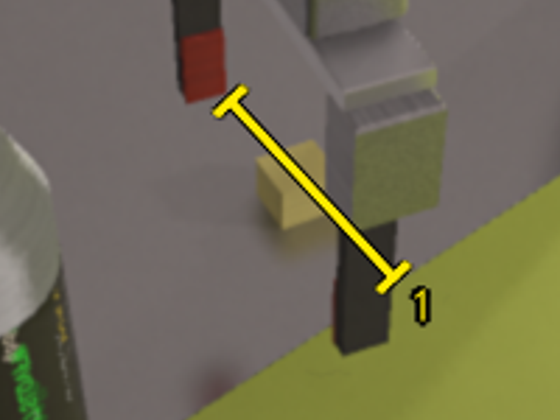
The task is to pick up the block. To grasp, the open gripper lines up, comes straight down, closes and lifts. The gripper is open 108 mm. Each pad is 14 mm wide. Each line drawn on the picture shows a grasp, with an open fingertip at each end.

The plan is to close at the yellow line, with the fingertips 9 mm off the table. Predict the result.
It's held firmly, and lifts cleanly.
